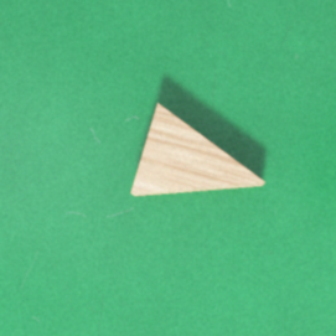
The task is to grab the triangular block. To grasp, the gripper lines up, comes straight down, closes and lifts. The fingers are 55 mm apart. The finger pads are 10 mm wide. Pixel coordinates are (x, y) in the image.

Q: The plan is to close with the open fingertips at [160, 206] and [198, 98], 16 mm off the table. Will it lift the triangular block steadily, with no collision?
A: Yes.
